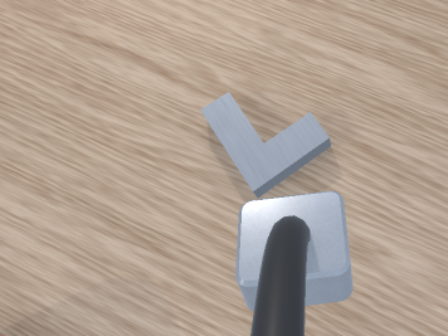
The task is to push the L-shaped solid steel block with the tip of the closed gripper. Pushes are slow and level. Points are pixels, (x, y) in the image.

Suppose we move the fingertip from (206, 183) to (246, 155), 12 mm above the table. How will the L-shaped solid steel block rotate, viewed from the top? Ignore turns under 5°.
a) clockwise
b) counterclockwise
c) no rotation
c
